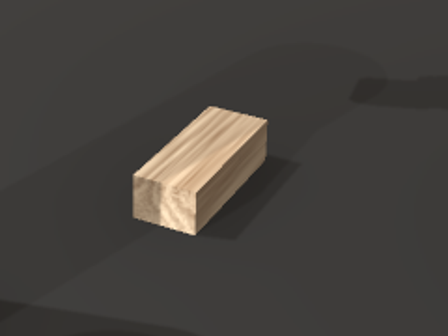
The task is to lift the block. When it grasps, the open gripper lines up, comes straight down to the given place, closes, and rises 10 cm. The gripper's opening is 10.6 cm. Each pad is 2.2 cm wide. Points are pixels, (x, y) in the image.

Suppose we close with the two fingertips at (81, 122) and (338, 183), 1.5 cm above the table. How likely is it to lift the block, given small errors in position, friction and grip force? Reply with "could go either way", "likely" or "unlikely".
likely
